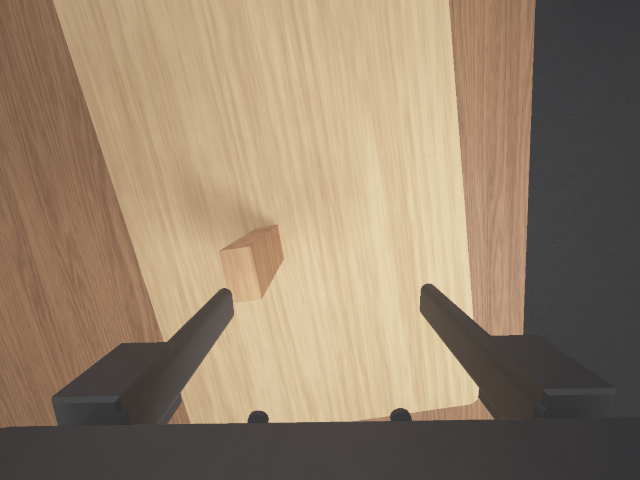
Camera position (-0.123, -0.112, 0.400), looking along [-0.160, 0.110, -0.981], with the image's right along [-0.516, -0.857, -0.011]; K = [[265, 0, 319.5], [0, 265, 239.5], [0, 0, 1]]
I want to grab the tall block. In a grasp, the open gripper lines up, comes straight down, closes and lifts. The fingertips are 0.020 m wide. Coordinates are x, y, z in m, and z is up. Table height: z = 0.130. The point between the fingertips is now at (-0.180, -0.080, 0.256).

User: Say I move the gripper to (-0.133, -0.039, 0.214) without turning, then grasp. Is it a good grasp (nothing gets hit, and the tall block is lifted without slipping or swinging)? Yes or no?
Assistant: Yes

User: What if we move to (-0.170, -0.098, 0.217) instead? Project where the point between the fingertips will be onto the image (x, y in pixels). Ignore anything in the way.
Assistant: (340, 254)

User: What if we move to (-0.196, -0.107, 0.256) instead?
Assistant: (380, 300)

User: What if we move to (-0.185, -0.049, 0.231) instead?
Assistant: (291, 312)

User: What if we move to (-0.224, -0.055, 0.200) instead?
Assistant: (326, 329)
